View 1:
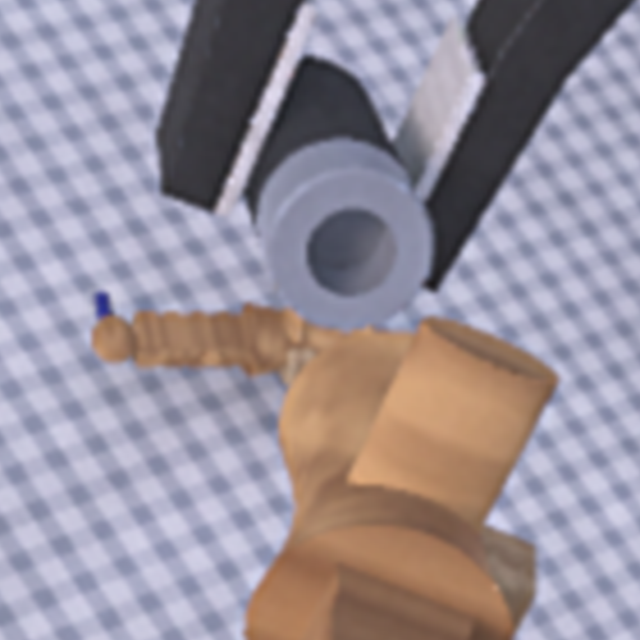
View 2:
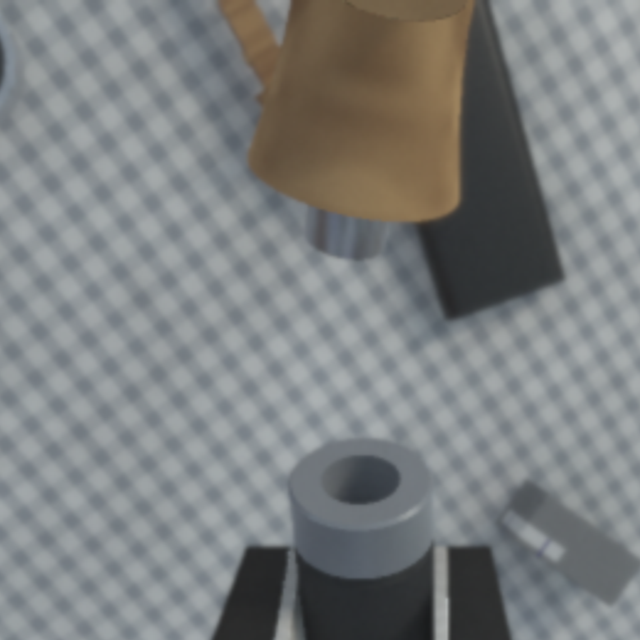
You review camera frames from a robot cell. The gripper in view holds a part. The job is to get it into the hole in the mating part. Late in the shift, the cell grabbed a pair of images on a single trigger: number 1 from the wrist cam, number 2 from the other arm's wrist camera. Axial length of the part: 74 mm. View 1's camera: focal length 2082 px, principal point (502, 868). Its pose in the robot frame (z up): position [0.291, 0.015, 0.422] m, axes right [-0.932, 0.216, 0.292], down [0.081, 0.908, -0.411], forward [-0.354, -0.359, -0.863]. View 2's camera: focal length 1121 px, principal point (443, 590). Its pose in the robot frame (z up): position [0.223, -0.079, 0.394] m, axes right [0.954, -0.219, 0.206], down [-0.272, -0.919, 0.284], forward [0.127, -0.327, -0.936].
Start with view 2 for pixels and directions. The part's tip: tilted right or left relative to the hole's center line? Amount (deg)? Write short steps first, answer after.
Tip at (343, 242)
10 mm back along its center line: (362, 129)
If it were straight, that would be at (337, 130)
The difference has a component of 25.0 px right
At about 12.02 px/mm, that's 25.0 / 12.02 = 2.1 mm
Its tail end leans asin(2.1 / 10) = 12° that way, so its tip points left
Final answer: 12° left
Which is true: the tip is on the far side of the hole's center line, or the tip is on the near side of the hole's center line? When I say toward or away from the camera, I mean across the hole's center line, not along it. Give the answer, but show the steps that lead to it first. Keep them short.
View 2: tip at (343, 242), hole at (360, 479)
View 1: tip at (398, 403), hole at (351, 252)
Let g be the gap along the axis, d the offset away from view 2's camera, and s the offset to the right in view 2
s ≈ -0.3 mm
In view 2 it looks 21.1 mm out along the axis: 0.78 g + 0.62 d = 21.1
In view 1 it looks -1.1 mm across the axis (right is positive): -0.63 d - 0.77 s = -1.1
Solving: g = 25.4 mm, d = 2.1 mm
Final answer: far side
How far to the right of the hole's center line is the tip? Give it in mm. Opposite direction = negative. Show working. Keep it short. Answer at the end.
Tip at (343, 242), hole at (360, 479)
Gap along the axis ≈ 25.3 mm
Pushed straight in, it lands at (357, 467)
Its miss has a component of 2.8 px left
Scale that way ≈ 9.61 px/mm
Offset = 2.8 / 9.61 = 0.3 mm
Final answer: -0.3
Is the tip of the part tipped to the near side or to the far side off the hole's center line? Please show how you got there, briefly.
If it were straight, the part would be seen about 63° from end-on
It's seen about 67° from end-on
Its tail end leans 67 - 63 = 4° to the far side, so its tip points to the near side
Final answer: near side
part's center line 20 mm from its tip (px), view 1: (388, 528)
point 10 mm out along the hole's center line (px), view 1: (370, 300)
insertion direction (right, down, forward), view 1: [-0.22, -0.63, 0.75]
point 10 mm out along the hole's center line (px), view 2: (356, 398)
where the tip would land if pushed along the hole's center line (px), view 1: (347, 274)
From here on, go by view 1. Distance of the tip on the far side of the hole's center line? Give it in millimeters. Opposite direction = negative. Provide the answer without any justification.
1.8
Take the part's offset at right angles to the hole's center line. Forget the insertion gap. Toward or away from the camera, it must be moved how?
Toward the camera
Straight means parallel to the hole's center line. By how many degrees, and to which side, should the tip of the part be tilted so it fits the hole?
12° to the left
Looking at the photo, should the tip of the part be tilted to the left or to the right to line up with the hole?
To the left.
